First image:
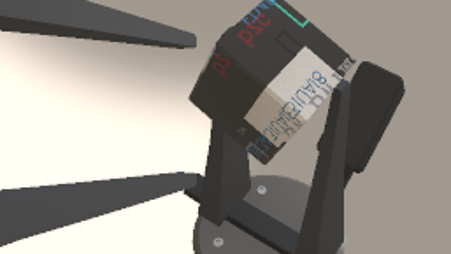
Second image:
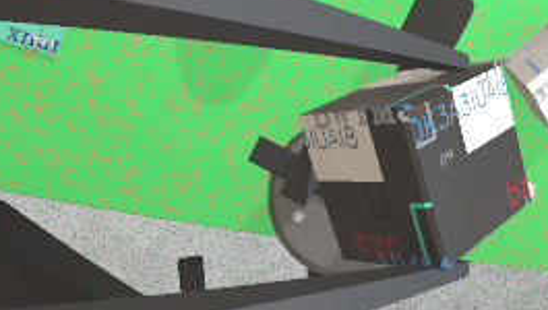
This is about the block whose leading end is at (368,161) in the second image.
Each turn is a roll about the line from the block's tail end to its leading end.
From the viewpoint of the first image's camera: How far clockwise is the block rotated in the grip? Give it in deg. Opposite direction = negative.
+22
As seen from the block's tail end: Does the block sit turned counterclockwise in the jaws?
Yes
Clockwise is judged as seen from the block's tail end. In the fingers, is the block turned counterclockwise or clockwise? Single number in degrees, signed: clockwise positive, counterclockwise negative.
-22
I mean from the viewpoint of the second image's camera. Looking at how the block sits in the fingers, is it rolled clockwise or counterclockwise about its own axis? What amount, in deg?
Counterclockwise, 22 degrees
